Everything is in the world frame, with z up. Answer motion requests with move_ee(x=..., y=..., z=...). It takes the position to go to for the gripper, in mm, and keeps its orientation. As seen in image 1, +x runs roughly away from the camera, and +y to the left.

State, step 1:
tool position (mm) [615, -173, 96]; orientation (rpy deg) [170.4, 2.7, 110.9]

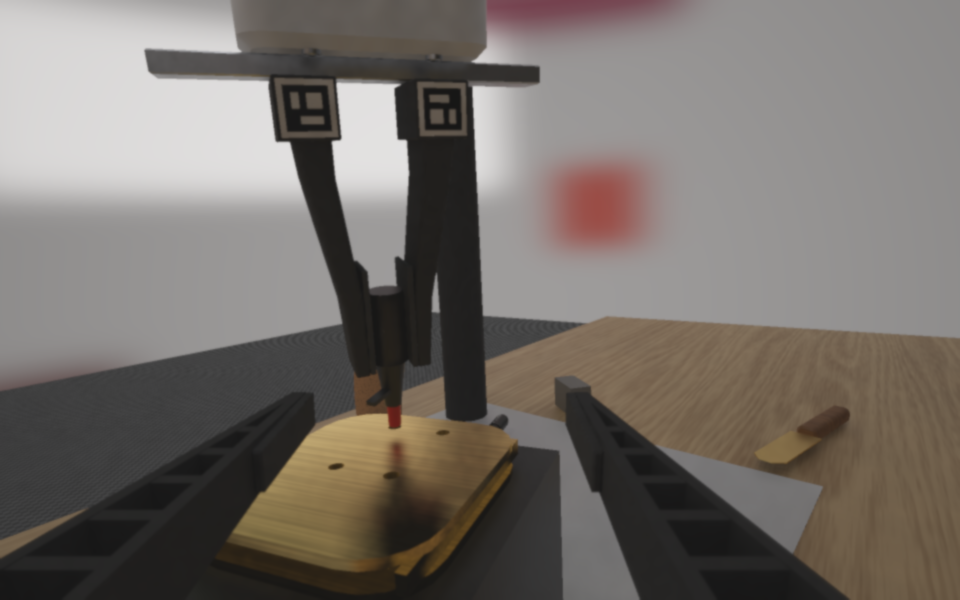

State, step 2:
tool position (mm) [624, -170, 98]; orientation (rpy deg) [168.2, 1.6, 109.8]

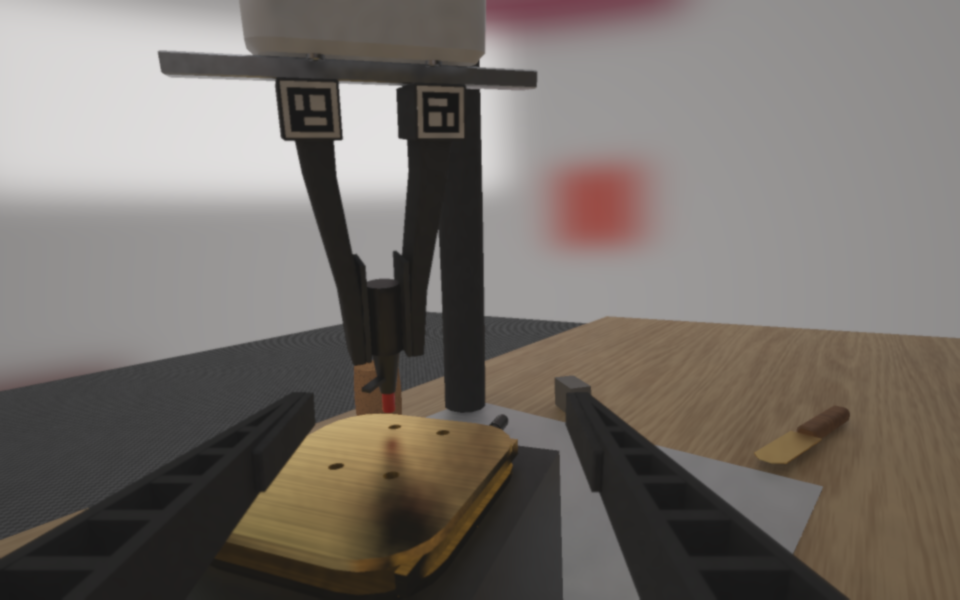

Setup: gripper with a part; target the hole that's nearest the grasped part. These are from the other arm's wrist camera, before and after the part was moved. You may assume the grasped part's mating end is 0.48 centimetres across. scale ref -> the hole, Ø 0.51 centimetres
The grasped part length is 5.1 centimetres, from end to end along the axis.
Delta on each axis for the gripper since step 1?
[9, 3, 2]
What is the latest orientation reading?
[168.2, 1.6, 109.8]
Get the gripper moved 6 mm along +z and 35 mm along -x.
move_ee(x=589, y=-170, z=104)
